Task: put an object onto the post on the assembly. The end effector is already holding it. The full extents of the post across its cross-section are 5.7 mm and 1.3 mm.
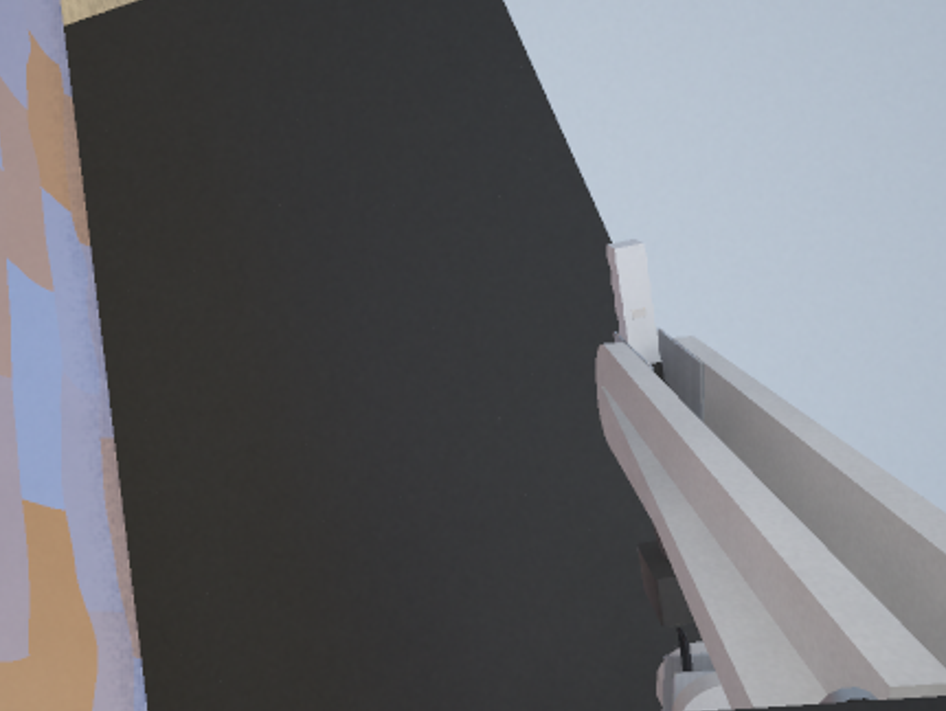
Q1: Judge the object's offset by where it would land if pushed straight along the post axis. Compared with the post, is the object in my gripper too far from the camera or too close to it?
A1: It's too far from the camera.
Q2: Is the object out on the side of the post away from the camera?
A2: Yes
